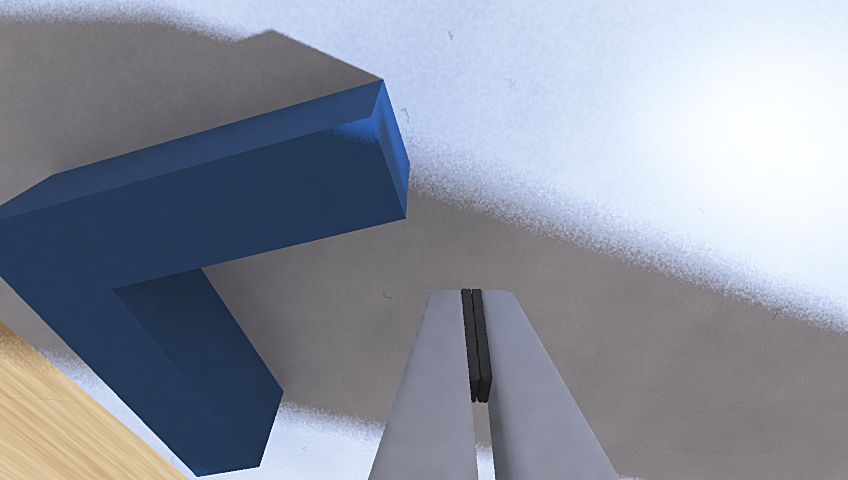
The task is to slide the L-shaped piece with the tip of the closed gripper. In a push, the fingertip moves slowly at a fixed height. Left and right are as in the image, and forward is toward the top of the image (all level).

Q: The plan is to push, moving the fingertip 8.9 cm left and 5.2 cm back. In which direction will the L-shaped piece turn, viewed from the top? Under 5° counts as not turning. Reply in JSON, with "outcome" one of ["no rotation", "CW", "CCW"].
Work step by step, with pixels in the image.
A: The push goes from (469, 300) to (133, 446).
In the image, it goes mostly left.
The center of mass is at (195, 277).
The push's line passes below the center of mass.
Pushing left, below the center of mass, turns it clockwise.
Answer: {"outcome": "CW"}

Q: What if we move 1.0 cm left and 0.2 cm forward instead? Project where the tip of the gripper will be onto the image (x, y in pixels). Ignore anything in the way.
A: (422, 291)

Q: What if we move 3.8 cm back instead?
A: (461, 413)
